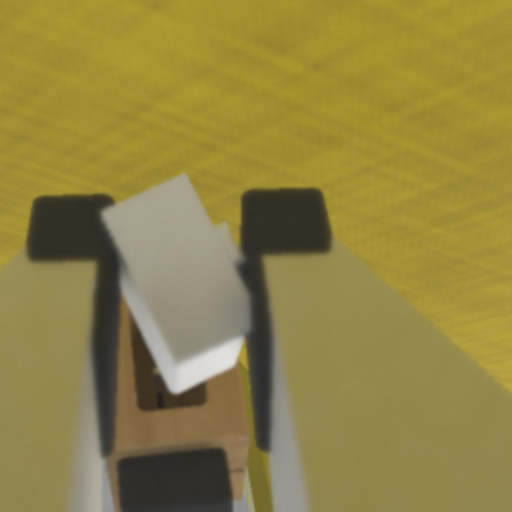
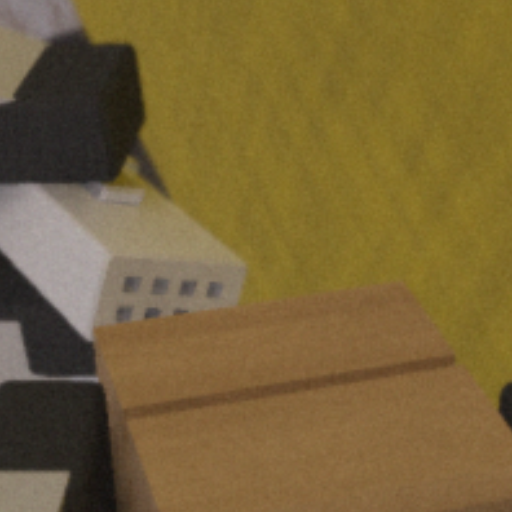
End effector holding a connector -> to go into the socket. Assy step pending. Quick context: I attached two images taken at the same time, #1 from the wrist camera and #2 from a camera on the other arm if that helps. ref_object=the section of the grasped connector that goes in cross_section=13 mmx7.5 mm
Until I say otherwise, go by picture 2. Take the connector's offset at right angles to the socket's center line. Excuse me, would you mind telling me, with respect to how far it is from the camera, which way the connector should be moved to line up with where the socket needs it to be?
Farther from the camera
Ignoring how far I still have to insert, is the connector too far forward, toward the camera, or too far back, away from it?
It's too far forward.
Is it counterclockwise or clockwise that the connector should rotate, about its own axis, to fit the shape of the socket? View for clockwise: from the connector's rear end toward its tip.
clockwise
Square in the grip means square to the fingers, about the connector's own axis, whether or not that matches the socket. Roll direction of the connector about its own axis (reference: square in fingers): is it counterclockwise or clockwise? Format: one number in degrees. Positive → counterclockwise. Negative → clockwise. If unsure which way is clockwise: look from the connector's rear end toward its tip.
24
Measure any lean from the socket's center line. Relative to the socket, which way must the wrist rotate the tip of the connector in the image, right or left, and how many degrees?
Left, 14 degrees
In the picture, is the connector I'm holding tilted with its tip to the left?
No
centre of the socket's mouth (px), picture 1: (167, 354)
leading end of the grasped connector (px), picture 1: (177, 323)
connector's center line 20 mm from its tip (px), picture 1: (180, 276)
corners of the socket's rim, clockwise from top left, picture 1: (127, 305), (195, 298), (208, 405), (137, 412)
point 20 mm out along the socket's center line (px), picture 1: (163, 269)
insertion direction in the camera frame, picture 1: [0.01, 0.54, 0.84]
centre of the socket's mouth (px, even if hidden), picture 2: (252, 399)
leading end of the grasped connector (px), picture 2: (170, 302)
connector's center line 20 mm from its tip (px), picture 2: (64, 205)
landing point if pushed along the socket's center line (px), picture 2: (211, 394)
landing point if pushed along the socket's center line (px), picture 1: (178, 376)
